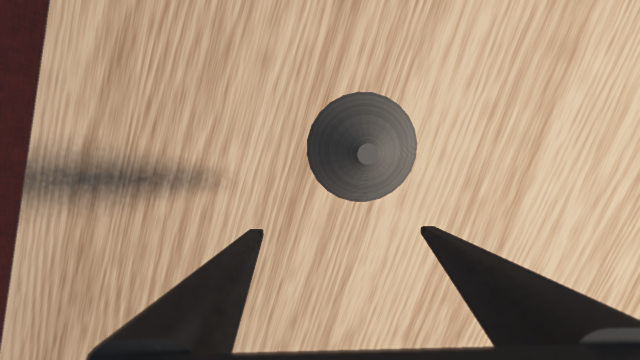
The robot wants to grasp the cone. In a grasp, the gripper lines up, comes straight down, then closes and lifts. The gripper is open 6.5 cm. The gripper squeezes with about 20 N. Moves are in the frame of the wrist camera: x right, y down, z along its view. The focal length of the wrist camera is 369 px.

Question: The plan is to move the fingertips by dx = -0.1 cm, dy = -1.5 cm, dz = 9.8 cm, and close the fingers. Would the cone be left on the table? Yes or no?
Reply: Yes

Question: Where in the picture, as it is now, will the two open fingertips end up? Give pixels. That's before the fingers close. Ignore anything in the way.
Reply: [283, 189] and [379, 188]

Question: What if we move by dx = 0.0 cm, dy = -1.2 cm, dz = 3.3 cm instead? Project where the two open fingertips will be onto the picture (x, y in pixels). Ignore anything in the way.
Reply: [273, 199] and [402, 197]

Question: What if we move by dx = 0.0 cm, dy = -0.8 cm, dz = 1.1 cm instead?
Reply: [267, 212] and [413, 209]
